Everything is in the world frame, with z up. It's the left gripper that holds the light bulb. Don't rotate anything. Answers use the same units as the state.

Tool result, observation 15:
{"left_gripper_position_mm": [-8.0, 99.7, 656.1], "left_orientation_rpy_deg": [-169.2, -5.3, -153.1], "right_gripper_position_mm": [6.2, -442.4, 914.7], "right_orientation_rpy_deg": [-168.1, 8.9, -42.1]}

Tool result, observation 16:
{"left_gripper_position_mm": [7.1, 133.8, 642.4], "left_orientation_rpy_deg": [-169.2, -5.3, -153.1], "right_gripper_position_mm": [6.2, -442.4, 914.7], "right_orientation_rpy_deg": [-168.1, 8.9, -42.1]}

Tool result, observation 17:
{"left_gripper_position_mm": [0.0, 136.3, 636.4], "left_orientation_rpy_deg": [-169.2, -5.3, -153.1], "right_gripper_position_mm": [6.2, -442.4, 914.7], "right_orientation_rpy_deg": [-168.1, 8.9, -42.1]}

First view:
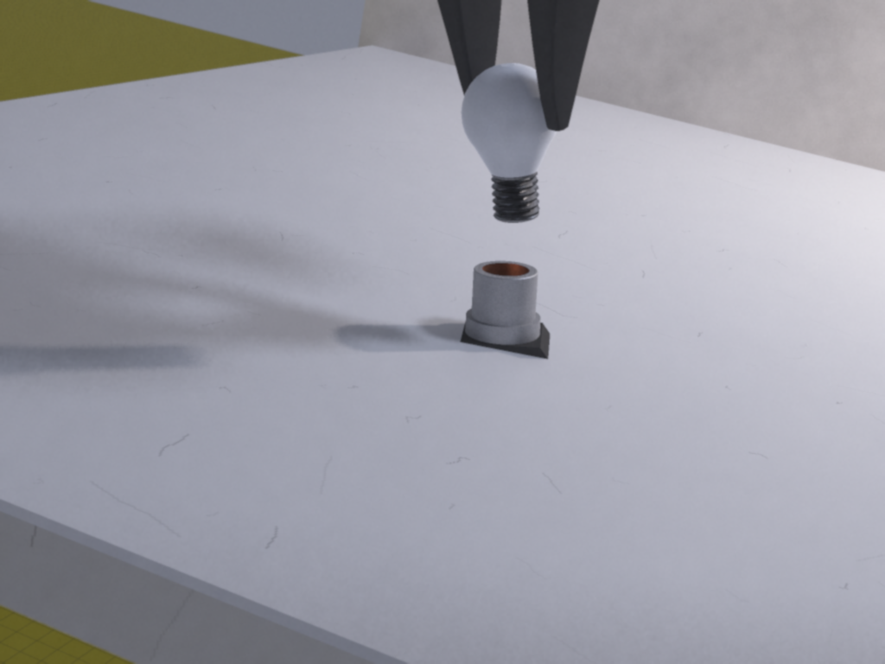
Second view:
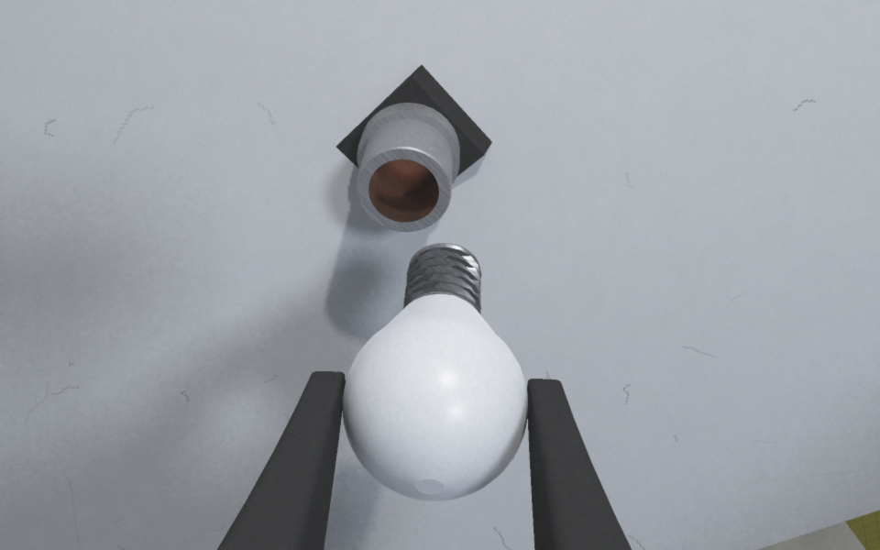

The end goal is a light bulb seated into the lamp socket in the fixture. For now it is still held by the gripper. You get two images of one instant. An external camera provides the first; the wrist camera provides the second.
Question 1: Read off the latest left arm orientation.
[-169.2, -5.3, -153.1]
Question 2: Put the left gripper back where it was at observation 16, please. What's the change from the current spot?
[7.1, -2.5, 6.0]
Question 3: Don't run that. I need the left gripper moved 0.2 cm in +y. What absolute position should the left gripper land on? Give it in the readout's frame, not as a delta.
[0.0, 138.3, 636.4]
